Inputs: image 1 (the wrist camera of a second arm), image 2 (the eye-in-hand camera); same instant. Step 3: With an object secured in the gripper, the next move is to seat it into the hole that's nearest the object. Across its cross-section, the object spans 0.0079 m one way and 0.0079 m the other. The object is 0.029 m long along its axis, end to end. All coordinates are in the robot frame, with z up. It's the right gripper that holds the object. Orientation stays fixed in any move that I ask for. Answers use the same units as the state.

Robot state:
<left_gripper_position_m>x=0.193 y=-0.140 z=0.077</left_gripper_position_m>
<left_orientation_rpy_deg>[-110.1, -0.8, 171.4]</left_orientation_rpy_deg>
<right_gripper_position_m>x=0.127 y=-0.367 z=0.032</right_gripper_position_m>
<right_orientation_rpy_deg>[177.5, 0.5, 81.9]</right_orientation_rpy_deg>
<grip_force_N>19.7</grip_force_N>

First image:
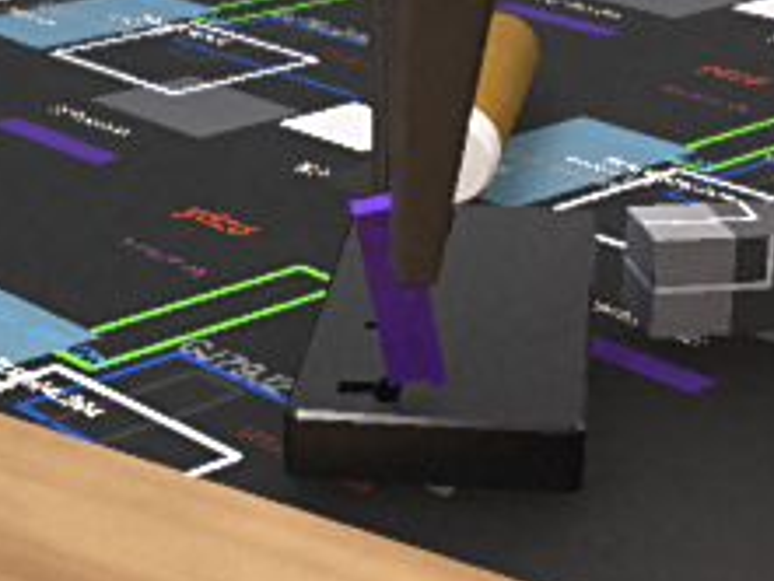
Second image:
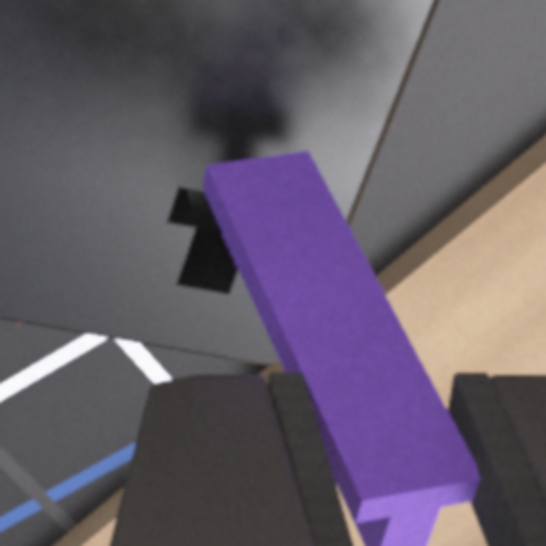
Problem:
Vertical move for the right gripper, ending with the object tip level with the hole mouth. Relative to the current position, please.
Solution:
x=0.000 y=0.000 z=-0.003
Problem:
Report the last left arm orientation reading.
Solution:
[-110.1, -0.8, 171.4]
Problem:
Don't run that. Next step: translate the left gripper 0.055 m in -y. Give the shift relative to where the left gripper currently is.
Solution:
x=0.000 y=-0.055 z=0.000
